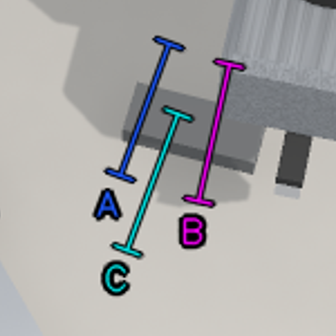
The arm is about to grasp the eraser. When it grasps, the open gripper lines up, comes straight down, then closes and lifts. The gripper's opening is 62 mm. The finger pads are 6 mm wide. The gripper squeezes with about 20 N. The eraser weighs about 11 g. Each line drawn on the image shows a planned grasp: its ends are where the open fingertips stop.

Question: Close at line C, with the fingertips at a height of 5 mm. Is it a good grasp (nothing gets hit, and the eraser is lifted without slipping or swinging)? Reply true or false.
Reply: false
